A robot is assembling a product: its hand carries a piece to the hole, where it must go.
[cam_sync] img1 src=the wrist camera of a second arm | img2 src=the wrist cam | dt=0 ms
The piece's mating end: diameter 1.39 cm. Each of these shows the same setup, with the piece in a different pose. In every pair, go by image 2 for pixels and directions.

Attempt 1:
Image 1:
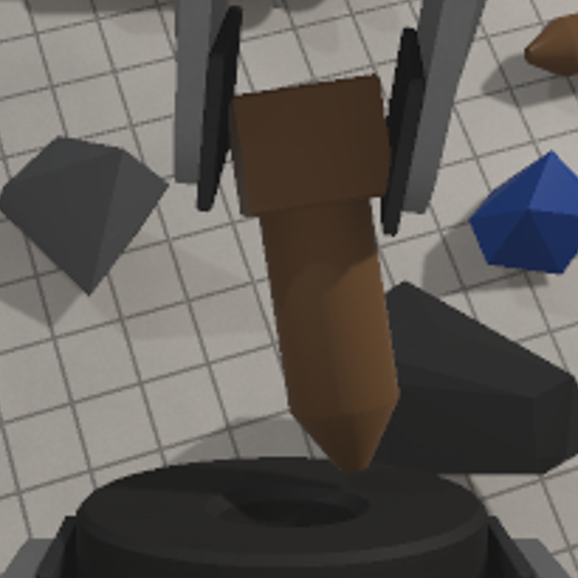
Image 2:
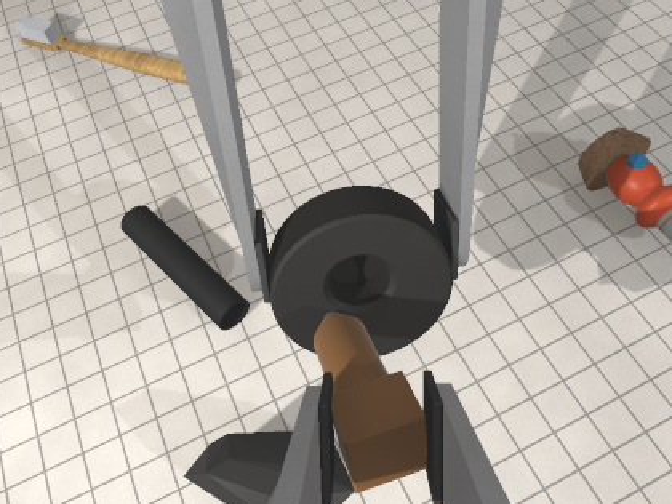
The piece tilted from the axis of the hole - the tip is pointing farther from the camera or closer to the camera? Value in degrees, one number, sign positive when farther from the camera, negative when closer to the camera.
+1

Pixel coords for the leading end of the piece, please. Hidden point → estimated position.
(331, 317)

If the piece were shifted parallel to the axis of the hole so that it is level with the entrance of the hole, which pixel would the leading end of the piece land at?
(330, 311)

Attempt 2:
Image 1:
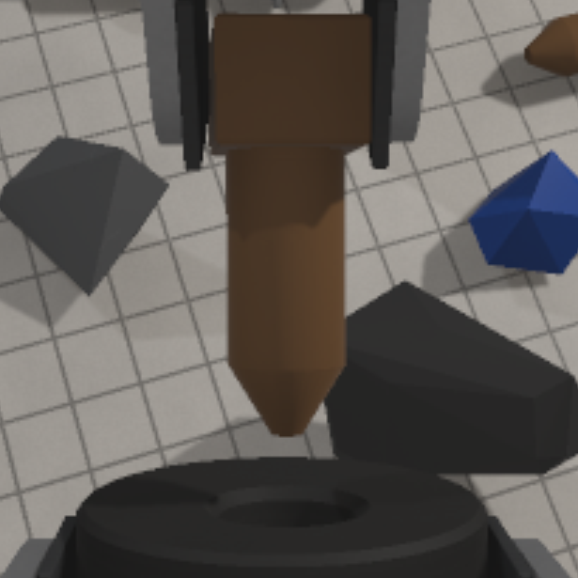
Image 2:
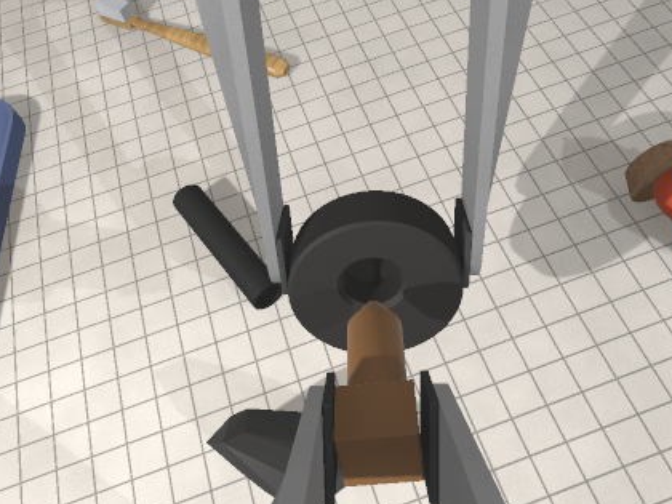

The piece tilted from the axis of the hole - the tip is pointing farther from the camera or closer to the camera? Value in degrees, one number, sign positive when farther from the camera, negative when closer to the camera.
0

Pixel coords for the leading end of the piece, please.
(373, 306)

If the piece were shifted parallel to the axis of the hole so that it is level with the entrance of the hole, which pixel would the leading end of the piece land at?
(372, 285)

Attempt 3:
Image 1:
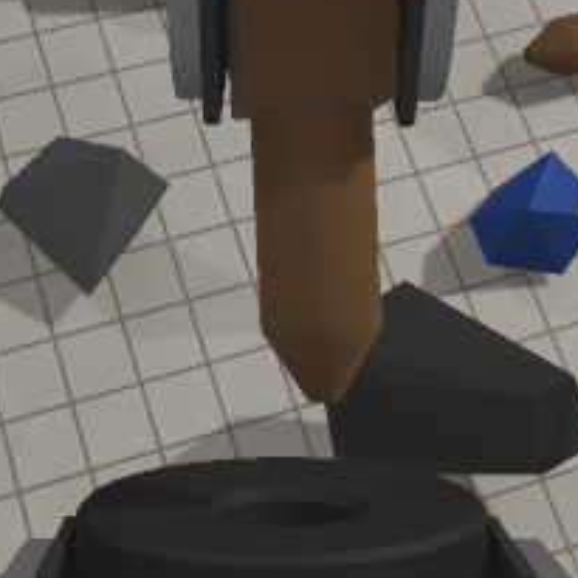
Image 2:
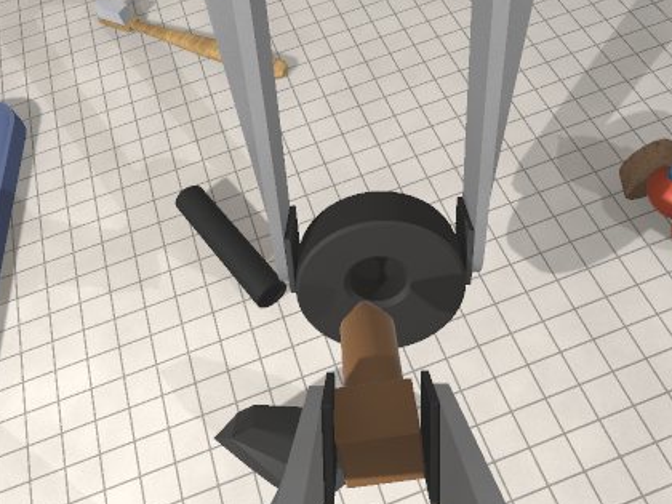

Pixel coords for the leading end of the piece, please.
(364, 306)

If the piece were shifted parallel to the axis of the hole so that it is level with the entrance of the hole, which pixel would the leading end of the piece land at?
(363, 275)
